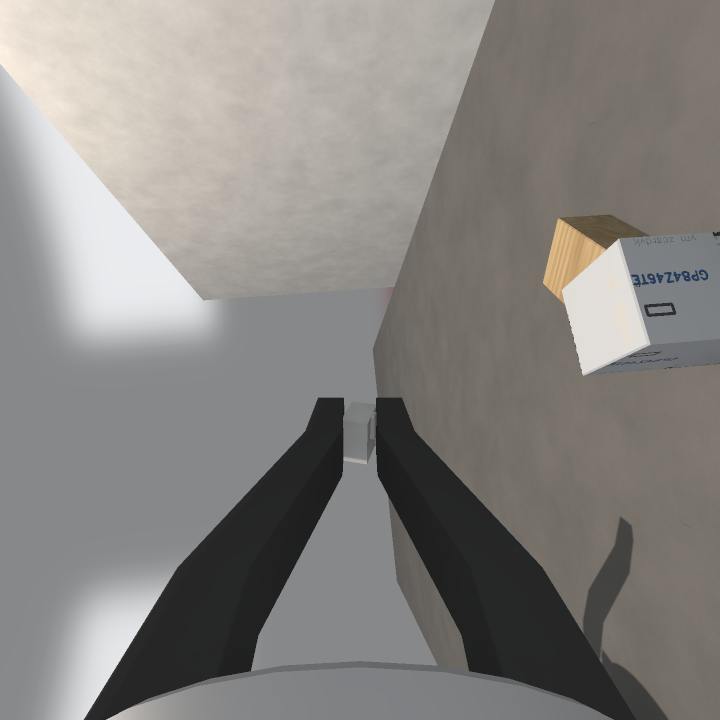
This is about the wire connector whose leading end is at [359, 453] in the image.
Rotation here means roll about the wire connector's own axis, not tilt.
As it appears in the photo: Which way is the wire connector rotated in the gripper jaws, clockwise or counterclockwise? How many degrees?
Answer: 14.8 degrees clockwise
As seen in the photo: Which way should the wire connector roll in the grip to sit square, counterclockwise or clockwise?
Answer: Counterclockwise
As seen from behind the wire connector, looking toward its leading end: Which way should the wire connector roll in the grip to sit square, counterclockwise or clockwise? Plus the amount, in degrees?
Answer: 14.8 degrees counterclockwise
